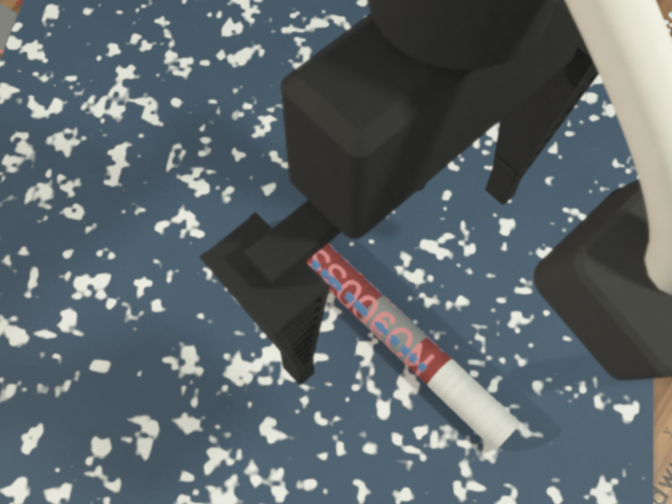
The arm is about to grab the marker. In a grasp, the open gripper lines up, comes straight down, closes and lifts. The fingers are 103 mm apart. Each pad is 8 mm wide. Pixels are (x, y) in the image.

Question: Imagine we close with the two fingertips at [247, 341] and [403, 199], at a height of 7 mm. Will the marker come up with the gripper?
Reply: Yes
